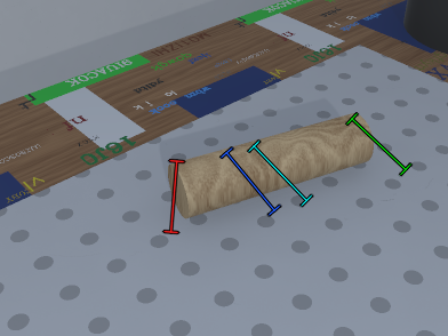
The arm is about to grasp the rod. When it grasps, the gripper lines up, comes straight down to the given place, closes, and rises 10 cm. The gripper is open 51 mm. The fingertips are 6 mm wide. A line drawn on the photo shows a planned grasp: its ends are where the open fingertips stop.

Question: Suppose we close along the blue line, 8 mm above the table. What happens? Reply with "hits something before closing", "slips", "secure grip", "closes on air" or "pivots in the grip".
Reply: secure grip
